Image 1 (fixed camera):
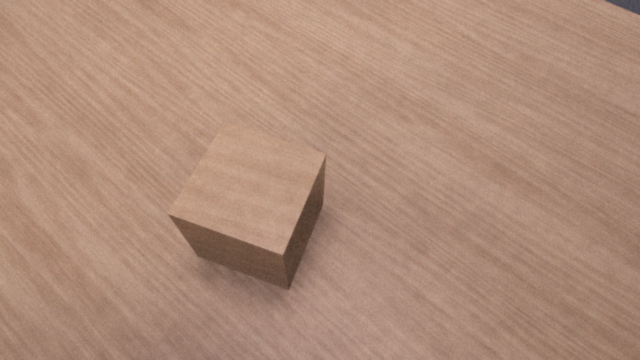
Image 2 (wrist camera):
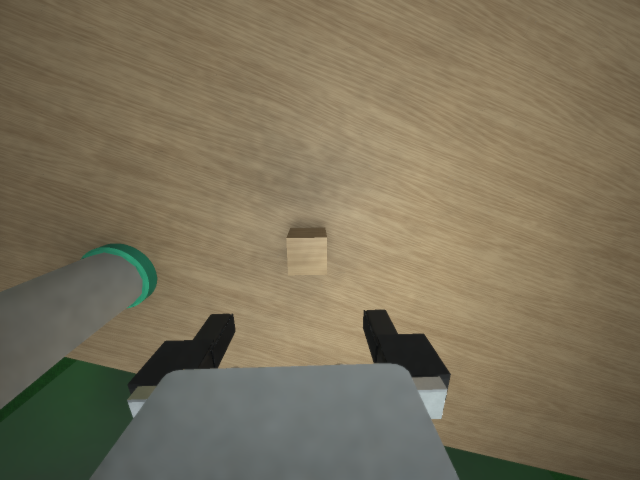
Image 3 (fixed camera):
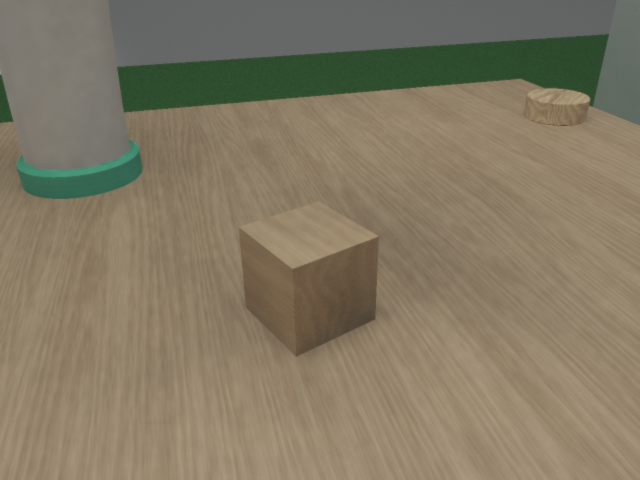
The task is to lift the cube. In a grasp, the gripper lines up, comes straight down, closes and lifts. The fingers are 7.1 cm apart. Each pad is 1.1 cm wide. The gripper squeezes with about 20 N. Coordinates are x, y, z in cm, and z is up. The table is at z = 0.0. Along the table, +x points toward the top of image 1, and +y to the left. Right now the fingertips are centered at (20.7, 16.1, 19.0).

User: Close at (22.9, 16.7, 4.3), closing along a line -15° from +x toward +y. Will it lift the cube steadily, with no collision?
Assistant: Yes
